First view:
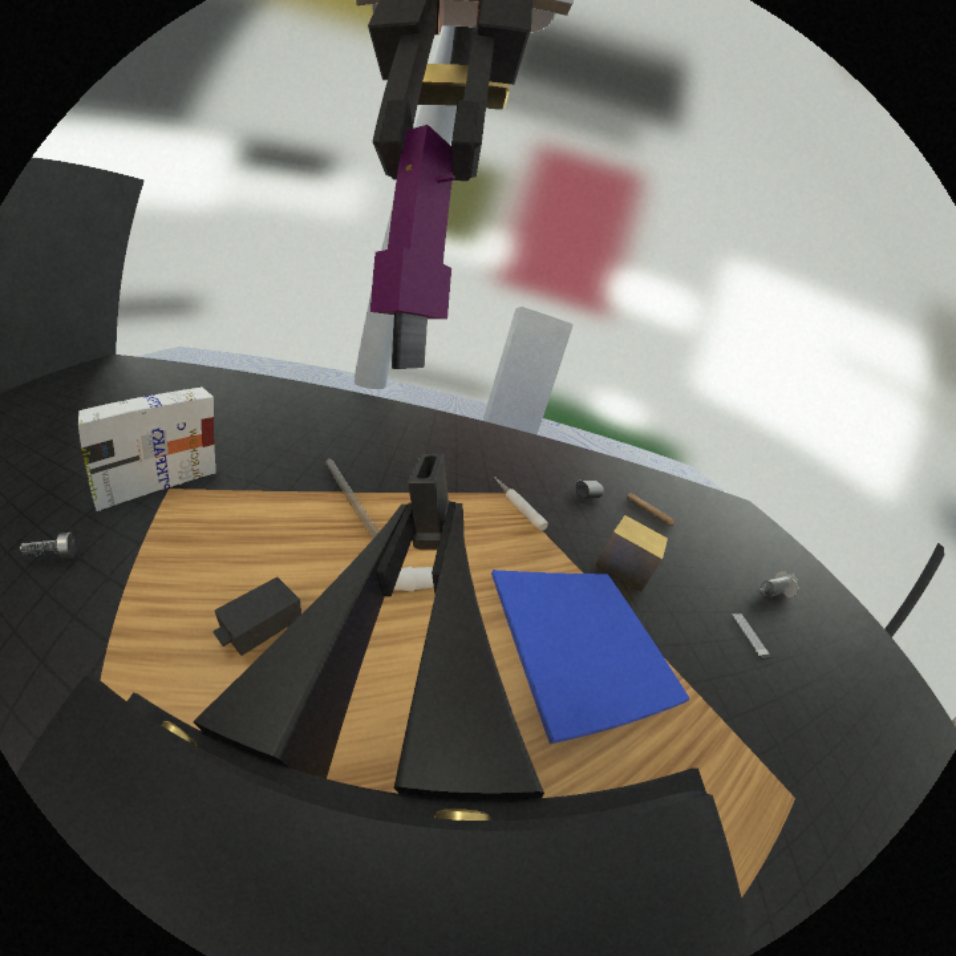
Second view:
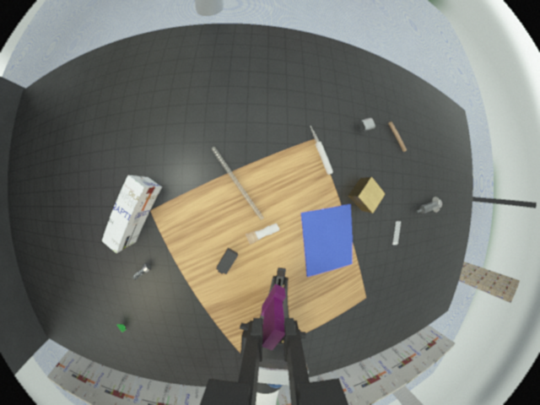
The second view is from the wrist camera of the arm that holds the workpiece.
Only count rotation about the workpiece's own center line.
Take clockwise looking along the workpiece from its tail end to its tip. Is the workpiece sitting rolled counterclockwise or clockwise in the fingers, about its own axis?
clockwise

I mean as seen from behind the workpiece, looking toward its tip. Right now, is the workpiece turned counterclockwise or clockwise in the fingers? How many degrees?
clockwise, 28°

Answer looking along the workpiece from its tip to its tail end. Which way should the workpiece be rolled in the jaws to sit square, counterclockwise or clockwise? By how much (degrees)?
clockwise, 28°
